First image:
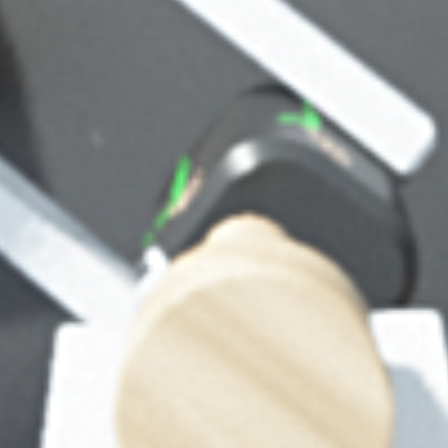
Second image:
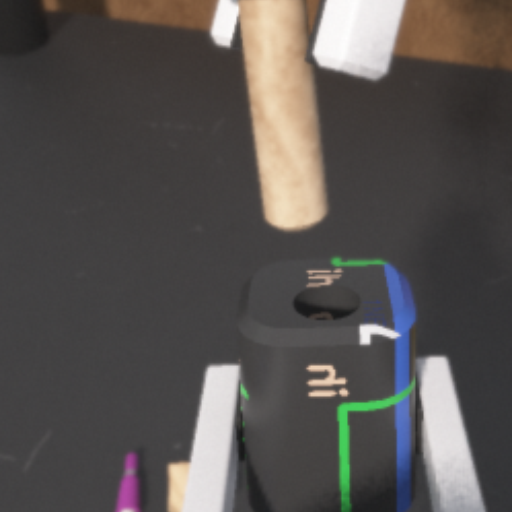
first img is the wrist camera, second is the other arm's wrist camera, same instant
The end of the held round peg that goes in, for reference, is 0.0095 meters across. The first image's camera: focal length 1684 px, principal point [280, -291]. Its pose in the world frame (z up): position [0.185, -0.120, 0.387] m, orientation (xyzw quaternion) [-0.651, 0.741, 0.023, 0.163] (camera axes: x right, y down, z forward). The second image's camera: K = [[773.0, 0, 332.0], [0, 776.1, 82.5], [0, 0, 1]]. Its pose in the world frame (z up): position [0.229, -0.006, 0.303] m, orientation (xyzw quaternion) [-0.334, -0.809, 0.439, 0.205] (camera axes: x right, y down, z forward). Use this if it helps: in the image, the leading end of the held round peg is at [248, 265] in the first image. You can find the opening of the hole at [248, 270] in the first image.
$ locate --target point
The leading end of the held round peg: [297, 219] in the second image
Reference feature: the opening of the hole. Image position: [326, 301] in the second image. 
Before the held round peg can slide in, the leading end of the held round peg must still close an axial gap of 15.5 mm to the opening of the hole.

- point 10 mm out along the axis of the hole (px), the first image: [247, 299]
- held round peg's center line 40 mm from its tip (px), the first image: [252, 384]
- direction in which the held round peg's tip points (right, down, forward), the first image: [-0.03, 0.11, 0.99]
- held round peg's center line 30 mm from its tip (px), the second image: [274, 23]
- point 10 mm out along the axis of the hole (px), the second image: [325, 243]
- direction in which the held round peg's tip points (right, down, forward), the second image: [0.09, 0.96, 0.28]
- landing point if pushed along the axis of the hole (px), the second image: [301, 312]
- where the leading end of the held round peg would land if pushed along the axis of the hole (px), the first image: [250, 223]
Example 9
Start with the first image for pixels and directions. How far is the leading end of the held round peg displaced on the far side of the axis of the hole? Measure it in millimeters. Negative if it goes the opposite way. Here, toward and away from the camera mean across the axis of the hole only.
-4.9
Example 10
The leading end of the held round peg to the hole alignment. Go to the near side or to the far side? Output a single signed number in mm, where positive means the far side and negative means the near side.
+4.9
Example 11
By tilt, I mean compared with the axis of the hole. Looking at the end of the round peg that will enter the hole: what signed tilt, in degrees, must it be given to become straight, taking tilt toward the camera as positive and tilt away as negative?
4°
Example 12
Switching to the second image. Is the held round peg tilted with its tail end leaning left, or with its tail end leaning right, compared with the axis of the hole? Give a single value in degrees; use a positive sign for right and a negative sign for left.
-4
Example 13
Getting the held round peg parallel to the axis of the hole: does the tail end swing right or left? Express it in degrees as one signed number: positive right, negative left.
+4
